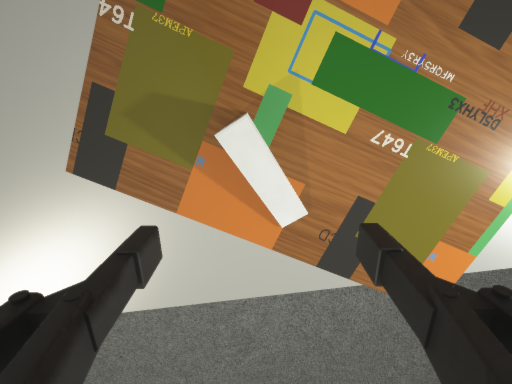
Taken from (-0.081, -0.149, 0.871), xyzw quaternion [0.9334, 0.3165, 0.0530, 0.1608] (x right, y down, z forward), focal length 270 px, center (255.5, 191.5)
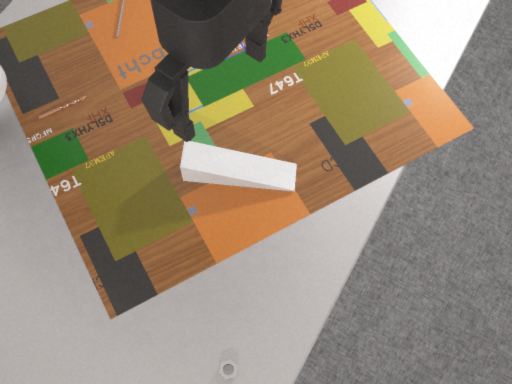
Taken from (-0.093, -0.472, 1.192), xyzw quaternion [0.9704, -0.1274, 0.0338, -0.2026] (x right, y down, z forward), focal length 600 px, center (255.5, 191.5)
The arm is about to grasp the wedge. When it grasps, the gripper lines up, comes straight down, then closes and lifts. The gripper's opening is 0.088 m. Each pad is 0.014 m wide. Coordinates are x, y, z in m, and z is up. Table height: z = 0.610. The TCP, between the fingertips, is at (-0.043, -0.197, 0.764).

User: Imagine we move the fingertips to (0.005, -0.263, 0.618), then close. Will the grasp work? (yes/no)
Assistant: no

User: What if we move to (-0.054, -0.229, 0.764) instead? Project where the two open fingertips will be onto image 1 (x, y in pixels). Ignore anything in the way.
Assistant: (106, 276) and (292, 274)

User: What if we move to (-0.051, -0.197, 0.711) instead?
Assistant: (176, 191) and (317, 189)
